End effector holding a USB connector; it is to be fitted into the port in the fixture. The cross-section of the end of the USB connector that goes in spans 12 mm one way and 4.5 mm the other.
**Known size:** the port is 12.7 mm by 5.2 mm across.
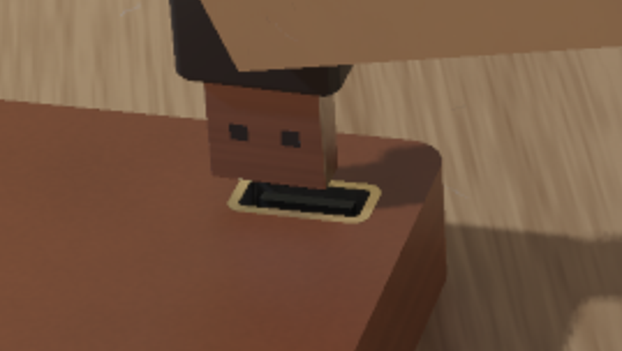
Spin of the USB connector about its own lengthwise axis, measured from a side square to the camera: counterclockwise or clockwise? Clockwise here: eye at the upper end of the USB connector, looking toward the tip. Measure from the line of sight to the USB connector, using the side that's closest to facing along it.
Clockwise
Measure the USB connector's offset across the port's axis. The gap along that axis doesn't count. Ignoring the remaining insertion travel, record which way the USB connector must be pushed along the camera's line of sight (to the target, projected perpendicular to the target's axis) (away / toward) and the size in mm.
Toward, 1 mm
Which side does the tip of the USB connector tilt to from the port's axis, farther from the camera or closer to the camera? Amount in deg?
1 degree farther
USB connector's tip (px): (274, 172)
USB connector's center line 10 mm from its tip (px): (268, 85)
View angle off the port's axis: 58 degrees
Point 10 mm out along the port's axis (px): (297, 111)
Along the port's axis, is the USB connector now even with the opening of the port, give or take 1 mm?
No
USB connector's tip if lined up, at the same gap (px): (302, 173)
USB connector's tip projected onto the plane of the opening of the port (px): (276, 196)
